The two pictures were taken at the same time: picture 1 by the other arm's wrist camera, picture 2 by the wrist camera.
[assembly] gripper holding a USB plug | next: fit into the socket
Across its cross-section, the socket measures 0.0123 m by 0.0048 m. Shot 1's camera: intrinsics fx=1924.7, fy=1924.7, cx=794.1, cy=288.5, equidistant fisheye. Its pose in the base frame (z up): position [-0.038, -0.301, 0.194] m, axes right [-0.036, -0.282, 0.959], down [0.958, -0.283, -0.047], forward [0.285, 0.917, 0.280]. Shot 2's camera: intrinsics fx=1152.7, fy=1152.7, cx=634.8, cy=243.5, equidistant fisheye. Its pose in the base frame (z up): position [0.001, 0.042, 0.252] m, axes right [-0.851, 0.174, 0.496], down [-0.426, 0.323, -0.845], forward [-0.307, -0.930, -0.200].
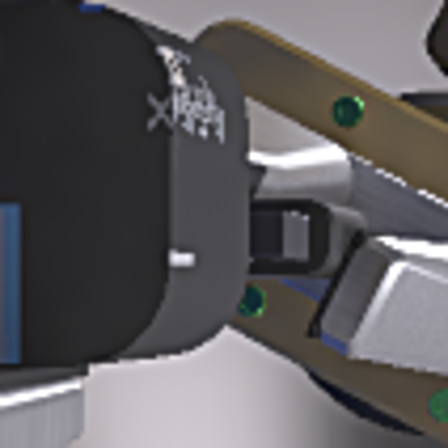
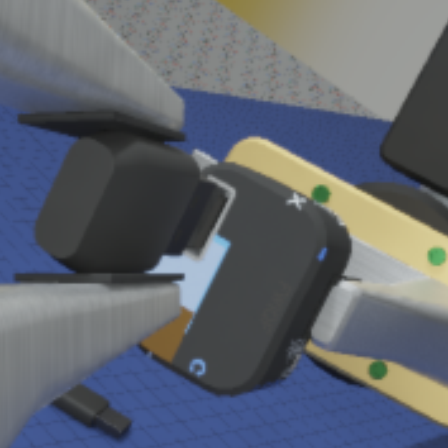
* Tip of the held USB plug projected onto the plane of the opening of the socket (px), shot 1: (148, 227)
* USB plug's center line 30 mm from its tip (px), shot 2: (102, 202)
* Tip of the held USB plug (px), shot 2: (186, 213)
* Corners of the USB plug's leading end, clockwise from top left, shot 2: (192, 169), (217, 183), (181, 257), (156, 243)
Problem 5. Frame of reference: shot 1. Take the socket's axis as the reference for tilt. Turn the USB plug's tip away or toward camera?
away
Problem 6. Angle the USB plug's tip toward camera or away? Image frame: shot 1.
away
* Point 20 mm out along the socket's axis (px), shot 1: (199, 287)
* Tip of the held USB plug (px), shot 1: (225, 234)
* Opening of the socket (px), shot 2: (203, 218)
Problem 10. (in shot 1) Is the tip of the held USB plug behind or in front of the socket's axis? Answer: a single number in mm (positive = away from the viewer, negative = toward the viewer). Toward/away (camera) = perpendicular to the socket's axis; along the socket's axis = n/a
-1.3
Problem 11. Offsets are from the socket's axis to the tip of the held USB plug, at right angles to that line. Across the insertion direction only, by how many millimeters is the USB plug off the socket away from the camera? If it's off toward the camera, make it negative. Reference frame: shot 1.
-1.3 mm
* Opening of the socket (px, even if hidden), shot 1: (131, 287)
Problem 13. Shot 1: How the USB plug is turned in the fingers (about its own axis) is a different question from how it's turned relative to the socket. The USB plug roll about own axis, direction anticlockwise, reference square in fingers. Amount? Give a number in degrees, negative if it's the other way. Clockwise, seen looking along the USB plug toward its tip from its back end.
-28
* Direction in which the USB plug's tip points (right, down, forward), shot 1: [0.05, 0.00, -1.00]
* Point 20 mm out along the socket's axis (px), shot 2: (162, 208)
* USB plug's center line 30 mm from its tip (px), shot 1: (290, 242)
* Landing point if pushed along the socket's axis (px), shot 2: (233, 224)
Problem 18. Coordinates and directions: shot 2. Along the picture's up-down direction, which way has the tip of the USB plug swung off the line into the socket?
Upward
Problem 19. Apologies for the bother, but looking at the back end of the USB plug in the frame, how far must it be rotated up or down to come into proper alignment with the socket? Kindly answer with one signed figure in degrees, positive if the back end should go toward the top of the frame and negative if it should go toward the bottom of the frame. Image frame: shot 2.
+2°
